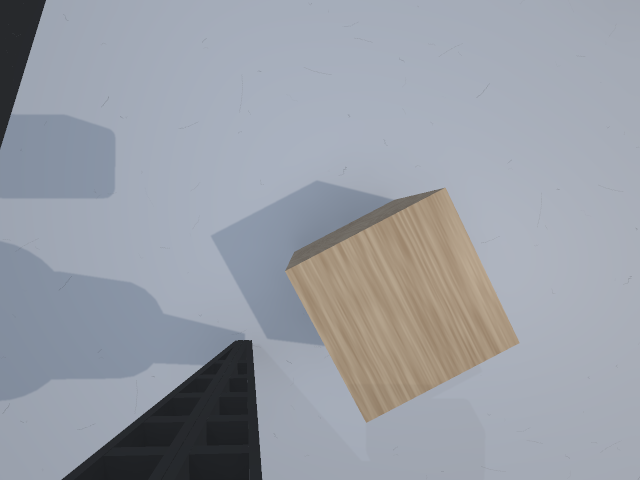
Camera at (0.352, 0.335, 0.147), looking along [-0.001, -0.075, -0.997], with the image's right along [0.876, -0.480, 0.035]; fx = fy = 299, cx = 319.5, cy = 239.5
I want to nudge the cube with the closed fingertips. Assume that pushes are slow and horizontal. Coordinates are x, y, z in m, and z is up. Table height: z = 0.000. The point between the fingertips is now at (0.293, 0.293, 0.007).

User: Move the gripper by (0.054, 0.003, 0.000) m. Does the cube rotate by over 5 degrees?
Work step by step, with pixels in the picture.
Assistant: The push goes from (244, 357) to (339, 298).
In the picture, it goes mostly right.
The center of mass is at (383, 287). Projected to the push's height, it's at (372, 277).
The push's line passes through the center of mass.
Pushing right, through the center of mass, slides it with almost no turn.
Answer: No
